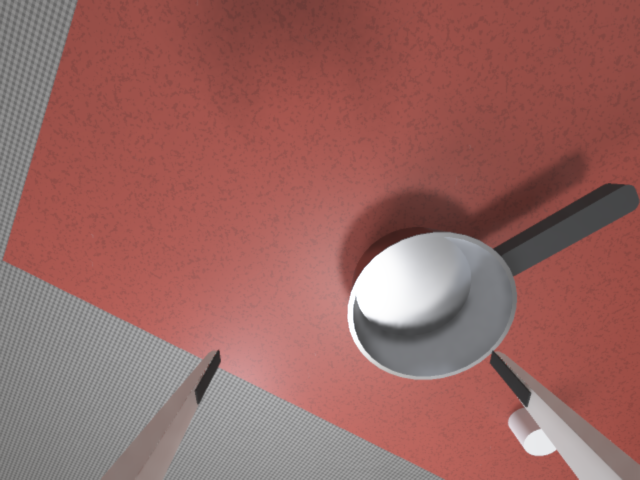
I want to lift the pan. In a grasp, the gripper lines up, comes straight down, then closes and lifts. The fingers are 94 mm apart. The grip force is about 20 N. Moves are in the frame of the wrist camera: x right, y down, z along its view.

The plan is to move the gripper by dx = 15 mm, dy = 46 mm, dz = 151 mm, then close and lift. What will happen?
It swings in the fingers, since they grip too far from its center of mass.

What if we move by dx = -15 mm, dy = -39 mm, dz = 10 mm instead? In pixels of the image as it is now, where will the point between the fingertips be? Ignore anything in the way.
(312, 243)

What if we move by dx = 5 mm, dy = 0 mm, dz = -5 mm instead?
(371, 362)

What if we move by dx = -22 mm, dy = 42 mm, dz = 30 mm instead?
(298, 418)

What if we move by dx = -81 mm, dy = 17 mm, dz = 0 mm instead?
(122, 405)
